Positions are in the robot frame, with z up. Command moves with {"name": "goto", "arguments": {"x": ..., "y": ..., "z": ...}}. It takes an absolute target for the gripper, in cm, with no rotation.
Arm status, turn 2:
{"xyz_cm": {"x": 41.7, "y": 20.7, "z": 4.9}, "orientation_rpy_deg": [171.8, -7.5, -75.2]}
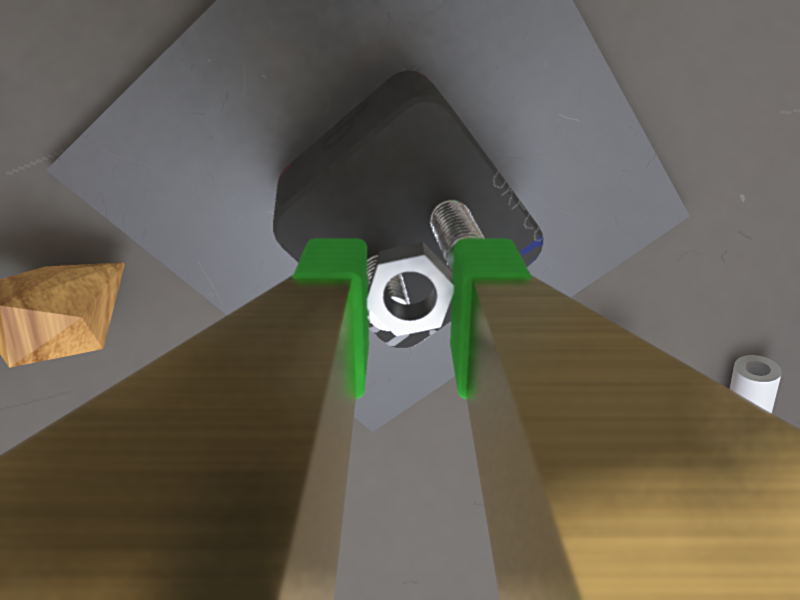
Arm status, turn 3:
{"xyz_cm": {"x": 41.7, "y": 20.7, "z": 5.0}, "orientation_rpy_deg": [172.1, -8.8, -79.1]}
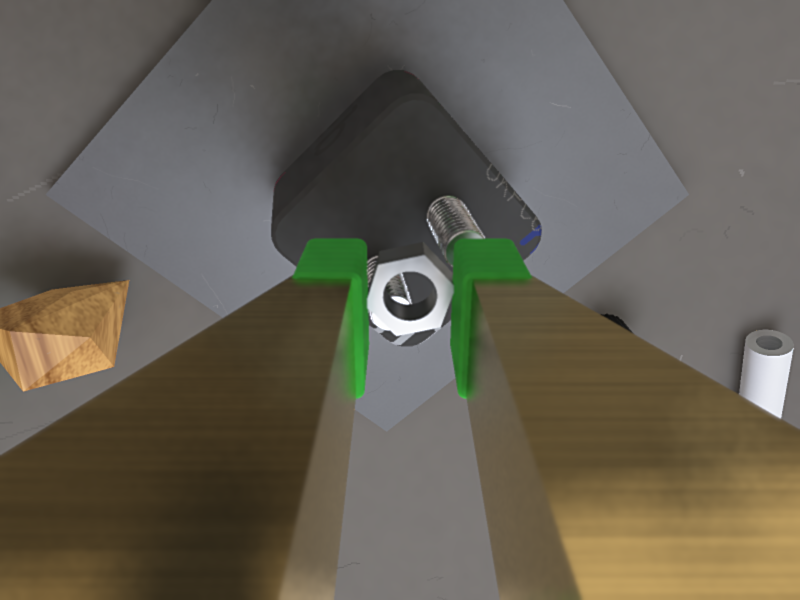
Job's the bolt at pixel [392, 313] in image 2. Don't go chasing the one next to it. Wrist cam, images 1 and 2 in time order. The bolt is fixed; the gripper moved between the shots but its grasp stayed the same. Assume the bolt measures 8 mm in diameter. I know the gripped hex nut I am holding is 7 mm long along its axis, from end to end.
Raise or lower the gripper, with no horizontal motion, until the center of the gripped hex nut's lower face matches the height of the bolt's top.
{"name": "goto", "arguments": {"x": 41.7, "y": 20.7, "z": 4.7}}
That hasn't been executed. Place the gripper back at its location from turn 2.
{"name": "goto", "arguments": {"x": 41.7, "y": 20.7, "z": 4.9}}
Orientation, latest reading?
[172.1, -8.8, -79.1]
